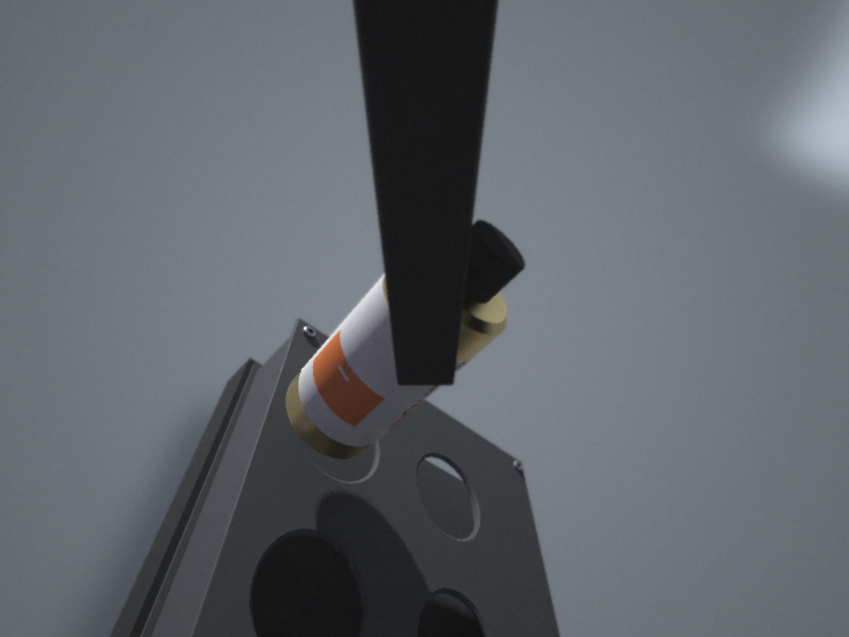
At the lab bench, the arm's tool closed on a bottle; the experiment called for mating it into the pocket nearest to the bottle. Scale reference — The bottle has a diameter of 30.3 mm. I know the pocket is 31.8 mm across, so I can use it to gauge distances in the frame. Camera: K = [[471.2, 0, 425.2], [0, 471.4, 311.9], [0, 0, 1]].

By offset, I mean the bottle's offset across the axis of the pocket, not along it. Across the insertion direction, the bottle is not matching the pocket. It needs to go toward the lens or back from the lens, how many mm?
Back from the lens, 11 mm.
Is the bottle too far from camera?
No
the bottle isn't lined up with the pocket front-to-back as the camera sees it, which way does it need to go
back, away from the camera
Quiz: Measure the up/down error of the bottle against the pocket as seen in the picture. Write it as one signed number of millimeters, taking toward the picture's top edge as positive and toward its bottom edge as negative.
+7 mm
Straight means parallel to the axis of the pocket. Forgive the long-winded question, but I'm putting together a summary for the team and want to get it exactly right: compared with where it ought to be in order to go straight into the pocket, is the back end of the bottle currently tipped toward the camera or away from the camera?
Toward
